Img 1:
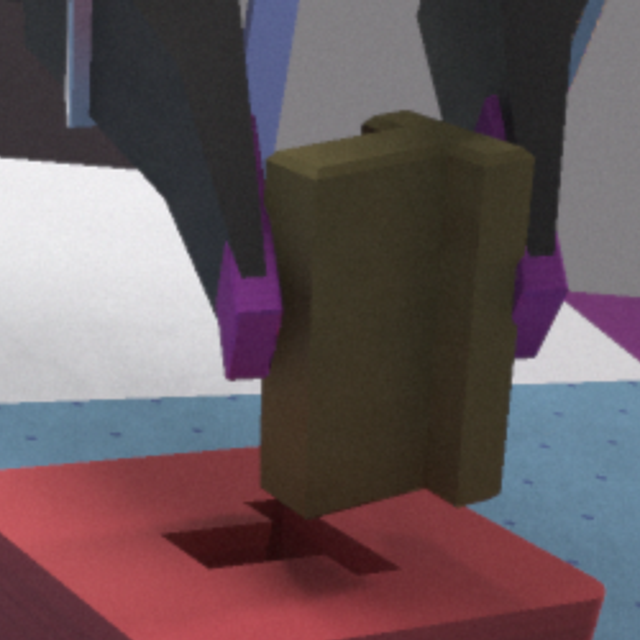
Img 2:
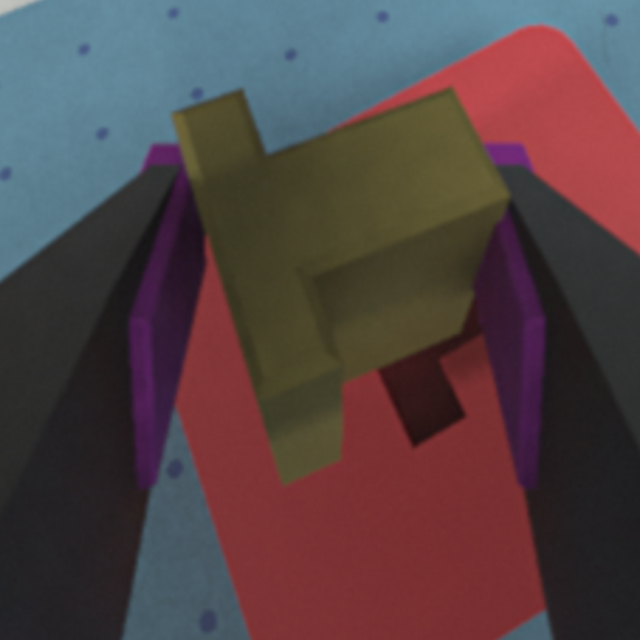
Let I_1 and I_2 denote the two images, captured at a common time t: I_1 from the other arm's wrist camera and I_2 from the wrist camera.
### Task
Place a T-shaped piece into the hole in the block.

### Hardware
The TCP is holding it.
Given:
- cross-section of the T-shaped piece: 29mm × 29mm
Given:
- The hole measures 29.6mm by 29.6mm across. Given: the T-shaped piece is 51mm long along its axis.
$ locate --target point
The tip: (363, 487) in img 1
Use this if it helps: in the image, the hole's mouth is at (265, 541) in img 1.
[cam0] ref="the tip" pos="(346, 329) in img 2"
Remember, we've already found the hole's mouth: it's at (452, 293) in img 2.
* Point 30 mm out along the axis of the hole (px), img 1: (300, 346)
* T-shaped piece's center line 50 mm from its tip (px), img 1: (380, 151)
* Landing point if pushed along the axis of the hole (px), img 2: (353, 340)
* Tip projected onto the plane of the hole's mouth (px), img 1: (353, 534)
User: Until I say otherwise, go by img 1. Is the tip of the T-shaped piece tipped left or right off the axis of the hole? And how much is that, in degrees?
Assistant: Right, 8°
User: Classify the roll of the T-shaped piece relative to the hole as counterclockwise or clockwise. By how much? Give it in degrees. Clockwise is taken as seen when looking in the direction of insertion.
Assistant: Clockwise, 4°
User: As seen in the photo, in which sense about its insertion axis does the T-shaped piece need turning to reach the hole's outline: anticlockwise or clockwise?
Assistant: anticlockwise
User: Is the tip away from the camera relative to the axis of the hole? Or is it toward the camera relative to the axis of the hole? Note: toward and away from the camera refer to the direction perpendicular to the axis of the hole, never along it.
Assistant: Away
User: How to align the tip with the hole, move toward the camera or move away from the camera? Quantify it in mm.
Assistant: Toward, 9.5 mm
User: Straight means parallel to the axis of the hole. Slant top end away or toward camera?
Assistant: away
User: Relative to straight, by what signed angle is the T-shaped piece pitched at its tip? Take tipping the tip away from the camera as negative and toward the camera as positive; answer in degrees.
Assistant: -6°
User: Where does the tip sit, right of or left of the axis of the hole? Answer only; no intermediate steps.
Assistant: Right
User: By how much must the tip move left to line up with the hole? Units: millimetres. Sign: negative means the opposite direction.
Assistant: 13.0
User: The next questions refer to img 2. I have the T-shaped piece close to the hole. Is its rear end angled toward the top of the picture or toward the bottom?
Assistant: Top
